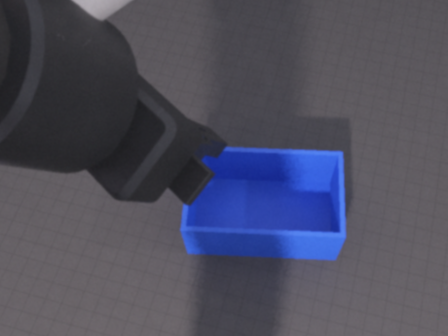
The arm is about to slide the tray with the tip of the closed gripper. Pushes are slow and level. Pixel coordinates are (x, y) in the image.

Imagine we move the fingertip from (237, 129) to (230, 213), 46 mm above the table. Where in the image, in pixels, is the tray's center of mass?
(263, 206)

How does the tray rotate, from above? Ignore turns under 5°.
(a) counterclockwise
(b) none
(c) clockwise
a
